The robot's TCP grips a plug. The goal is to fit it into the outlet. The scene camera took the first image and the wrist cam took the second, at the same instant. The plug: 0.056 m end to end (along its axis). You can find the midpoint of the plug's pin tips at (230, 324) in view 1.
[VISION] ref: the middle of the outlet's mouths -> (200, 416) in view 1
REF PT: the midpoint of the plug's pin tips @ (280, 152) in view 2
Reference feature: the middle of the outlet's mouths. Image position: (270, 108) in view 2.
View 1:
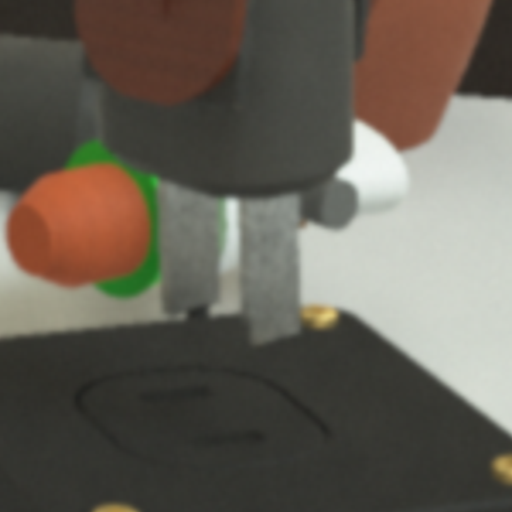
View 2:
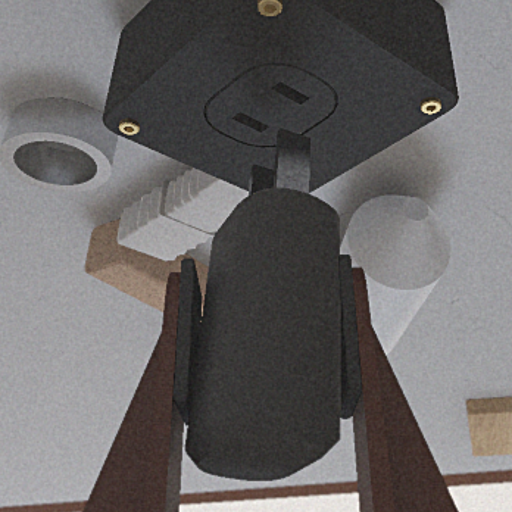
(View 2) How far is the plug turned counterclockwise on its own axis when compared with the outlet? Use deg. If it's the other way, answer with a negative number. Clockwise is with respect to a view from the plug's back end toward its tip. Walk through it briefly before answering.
Across its tip, its midline runs from (265, 147) to (294, 156)
Matched to the outlet, that would run from (267, 145) to (292, 158)
So it's rolled about 15° counterclockwise
Answer: 15

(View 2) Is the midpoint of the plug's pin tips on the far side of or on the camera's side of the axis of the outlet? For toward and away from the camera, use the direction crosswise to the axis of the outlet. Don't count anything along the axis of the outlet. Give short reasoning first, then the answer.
View 2: tip at (280, 152), outlet at (270, 108)
View 1: tip at (230, 324), outlet at (200, 416)
Let g be the gap along the axis, d the offset away from view 2's camera, and s the offset to the right in view 2
s ≈ 2.2 mm
In view 2 it looks 8.4 mm out along the axis: 0.79 g + 0.61 d - 0.01 s = 8.4
In view 1 it looks 9.1 mm out along the axis: 0.93 g - 0.17 d + 0.32 s = 9.1
Solving: g = 9.3 mm, d = 1.7 mm
Answer: Far side

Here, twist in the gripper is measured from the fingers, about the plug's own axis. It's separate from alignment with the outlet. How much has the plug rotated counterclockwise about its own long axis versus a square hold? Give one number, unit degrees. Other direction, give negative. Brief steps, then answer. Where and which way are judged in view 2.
Across its tip, its midline runs from (265, 147) to (294, 156)
Square in the fingers, that would run from (263, 151) to (296, 152)
So it's rolled about 24° clockwise
Answer: -24

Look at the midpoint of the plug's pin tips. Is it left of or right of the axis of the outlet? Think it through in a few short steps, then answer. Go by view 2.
Tip at (280, 152), outlet at (270, 108)
Gap along the axis ≈ 9.3 mm
Pushed straight in, it lands at (281, 113)
Its miss has a component of 11.1 px right
Scale that way ≈ 4.96 px/mm
Offset = 11.1 / 4.96 = 2.2 mm
Answer: Right

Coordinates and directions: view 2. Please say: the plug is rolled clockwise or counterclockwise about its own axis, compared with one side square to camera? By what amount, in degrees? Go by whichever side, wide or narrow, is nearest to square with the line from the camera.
Clockwise, 22°

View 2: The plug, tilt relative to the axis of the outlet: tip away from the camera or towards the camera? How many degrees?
Away, 3°
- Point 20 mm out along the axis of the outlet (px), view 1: (208, 224)
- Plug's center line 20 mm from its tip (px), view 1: (225, 129)
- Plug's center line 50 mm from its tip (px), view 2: (262, 416)
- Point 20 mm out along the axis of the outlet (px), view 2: (266, 194)
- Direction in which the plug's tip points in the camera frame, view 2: [0.02, -0.75, 0.66]
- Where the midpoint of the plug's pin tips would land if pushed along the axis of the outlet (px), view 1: (226, 413)

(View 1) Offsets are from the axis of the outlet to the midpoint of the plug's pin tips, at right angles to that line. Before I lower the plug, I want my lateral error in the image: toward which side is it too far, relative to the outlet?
The right.
